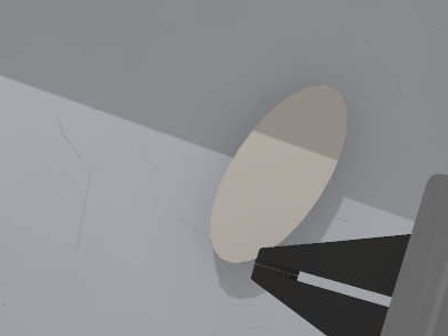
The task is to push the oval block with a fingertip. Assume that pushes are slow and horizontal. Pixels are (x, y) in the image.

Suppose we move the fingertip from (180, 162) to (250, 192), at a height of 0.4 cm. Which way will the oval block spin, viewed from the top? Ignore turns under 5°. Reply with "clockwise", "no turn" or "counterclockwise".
counterclockwise
